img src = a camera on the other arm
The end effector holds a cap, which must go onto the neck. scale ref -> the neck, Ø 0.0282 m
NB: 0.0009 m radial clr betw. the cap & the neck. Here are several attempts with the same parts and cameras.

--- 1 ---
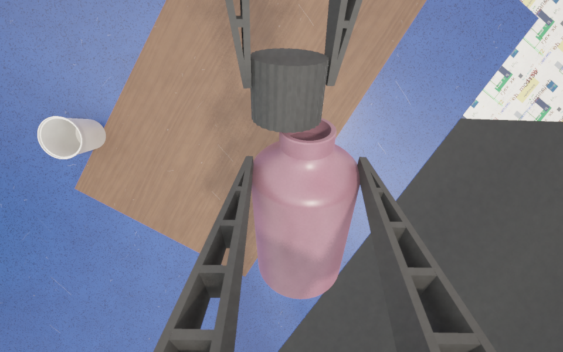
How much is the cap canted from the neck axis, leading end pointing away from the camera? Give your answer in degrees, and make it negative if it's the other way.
-4
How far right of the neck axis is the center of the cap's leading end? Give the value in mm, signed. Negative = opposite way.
-11
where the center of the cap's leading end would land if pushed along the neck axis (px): (286, 119)
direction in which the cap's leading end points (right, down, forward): [-0.03, 0.81, 0.58]

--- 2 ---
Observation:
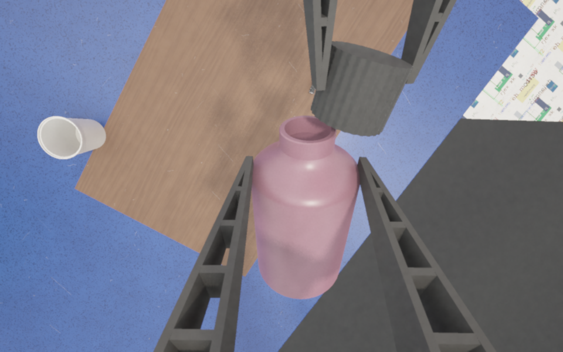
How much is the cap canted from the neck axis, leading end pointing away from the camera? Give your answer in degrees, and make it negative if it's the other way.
-6
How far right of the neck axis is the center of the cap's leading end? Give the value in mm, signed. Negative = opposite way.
+18
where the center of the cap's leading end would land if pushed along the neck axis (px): (344, 128)
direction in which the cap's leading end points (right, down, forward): [-0.22, 0.79, 0.57]

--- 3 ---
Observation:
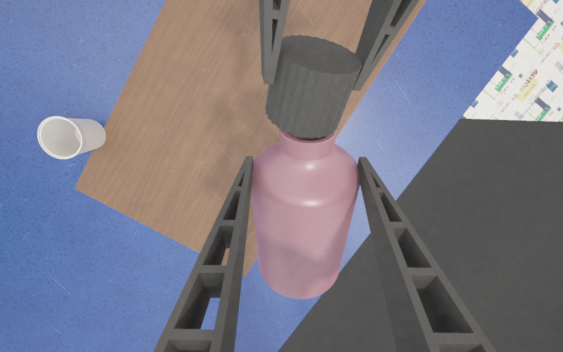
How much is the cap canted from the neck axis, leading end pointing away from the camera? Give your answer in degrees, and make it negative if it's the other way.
+5
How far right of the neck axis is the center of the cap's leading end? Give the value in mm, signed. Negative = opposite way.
-3
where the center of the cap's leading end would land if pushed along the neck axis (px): (301, 127)
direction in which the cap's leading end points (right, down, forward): [-0.18, 0.69, 0.70]

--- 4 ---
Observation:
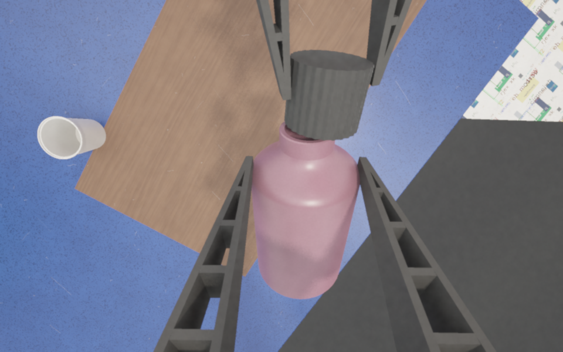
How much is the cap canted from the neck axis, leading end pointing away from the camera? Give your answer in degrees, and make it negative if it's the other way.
-4
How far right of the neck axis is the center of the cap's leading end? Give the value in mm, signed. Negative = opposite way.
+6
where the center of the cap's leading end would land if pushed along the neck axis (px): (320, 127)
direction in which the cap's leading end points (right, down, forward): [-0.07, 0.81, 0.58]

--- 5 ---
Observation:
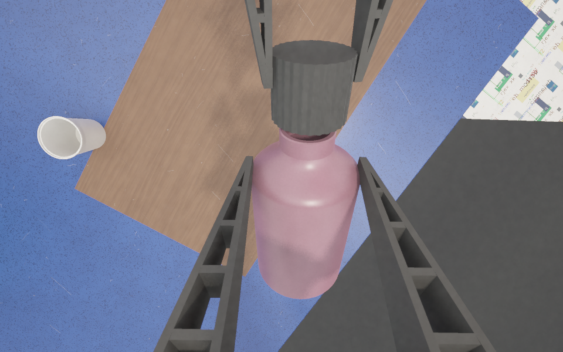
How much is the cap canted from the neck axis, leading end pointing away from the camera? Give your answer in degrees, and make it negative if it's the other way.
0
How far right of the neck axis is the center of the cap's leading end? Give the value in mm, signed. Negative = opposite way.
0
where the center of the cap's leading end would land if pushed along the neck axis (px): (307, 128)
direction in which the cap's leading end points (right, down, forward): [0.00, 0.77, 0.63]

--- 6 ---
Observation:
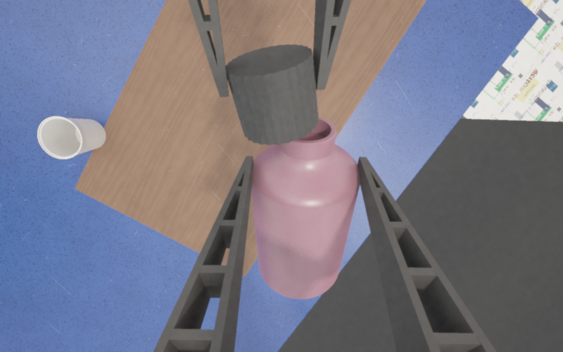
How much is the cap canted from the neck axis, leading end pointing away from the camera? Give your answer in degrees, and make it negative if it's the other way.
+1
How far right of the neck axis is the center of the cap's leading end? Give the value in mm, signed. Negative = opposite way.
-13
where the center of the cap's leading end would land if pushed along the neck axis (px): (280, 133)
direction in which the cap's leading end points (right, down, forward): [0.17, 0.76, 0.63]
